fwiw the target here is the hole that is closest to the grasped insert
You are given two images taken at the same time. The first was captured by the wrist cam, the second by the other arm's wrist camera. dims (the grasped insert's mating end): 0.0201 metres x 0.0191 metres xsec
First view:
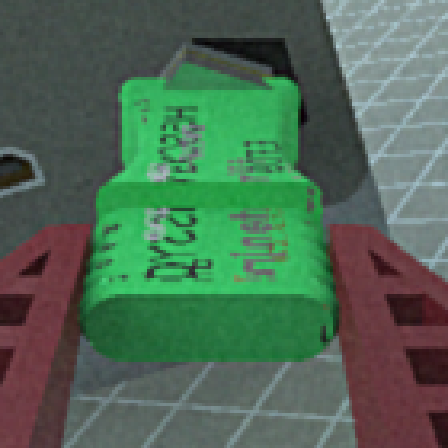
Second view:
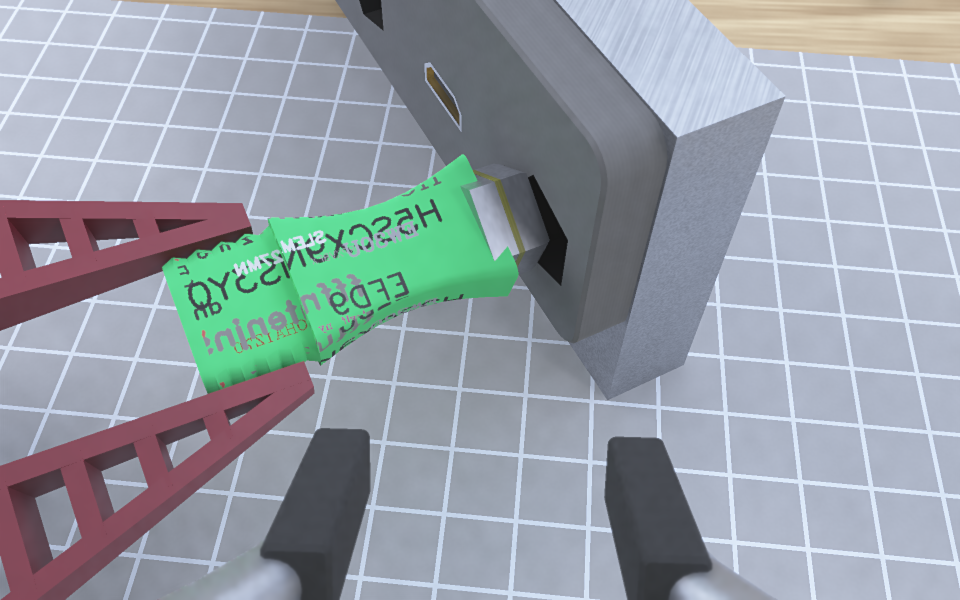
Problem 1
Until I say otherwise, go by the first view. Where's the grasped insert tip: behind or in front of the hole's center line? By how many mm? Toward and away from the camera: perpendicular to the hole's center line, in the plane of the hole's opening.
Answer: Behind, 0.5 mm

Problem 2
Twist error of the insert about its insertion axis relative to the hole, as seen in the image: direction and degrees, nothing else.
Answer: clockwise 18°

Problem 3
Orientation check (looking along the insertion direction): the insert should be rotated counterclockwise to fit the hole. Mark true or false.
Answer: True

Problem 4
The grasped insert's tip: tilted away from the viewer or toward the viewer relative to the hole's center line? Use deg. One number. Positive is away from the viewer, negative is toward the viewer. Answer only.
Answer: 0

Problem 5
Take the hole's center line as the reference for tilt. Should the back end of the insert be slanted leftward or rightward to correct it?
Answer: It should be slanted rightward.

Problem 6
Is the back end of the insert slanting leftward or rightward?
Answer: It slants leftward.
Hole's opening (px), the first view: (237, 98)
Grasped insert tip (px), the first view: (209, 108)
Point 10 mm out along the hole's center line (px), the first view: (242, 122)
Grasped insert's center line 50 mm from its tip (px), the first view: (209, 278)
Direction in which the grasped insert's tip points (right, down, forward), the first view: [0.00, -0.31, 0.95]
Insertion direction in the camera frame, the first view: [-0.04, -0.30, 0.95]
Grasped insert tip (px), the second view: (523, 213)
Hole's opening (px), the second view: (539, 228)
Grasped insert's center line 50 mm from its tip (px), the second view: (244, 310)
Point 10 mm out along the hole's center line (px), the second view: (487, 248)
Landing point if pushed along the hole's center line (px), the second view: (527, 211)
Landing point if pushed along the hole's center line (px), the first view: (209, 106)
